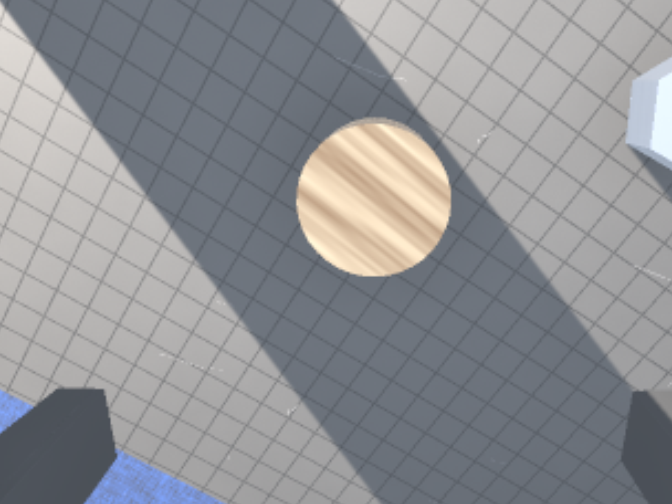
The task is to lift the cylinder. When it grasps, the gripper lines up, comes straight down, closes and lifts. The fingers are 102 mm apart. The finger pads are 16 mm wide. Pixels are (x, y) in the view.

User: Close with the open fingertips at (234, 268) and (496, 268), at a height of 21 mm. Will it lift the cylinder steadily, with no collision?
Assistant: No.
